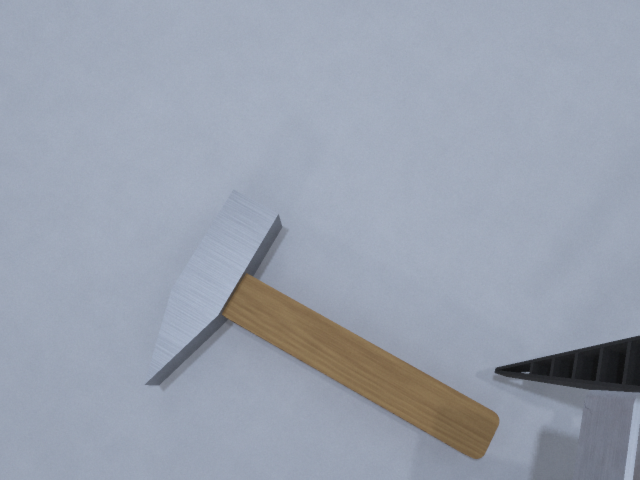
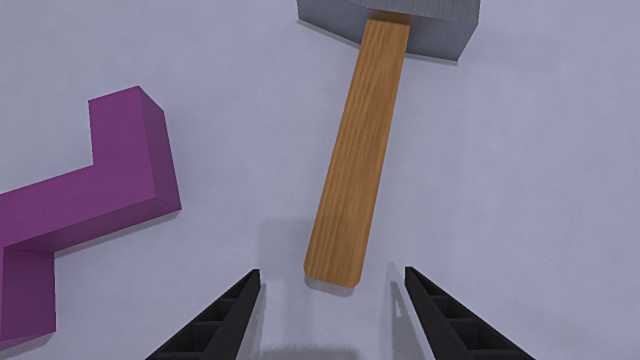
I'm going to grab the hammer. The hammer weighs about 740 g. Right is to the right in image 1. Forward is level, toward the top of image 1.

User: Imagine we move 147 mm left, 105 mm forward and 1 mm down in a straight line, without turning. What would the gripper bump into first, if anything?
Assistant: The hammer
